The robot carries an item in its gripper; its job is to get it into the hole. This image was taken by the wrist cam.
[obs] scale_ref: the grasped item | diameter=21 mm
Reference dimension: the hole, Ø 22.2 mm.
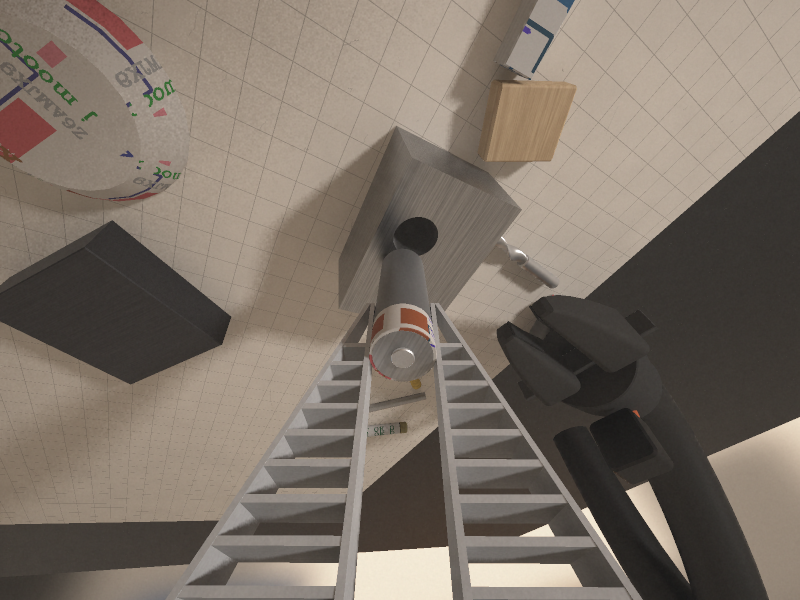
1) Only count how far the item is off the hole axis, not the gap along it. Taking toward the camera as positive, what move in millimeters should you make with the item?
11 mm

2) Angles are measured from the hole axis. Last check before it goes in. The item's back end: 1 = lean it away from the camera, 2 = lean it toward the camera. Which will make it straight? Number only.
1

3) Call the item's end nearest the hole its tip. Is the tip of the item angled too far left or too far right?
Too far right

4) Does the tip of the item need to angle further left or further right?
Further left
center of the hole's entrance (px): x=415, y=237
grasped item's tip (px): x=402, y=268
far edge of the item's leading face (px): x=407, y=286
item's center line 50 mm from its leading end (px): x=402, y=321
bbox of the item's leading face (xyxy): [381, 248, 423, 287]
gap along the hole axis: 0.006 m
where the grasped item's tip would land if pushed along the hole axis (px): x=400, y=261
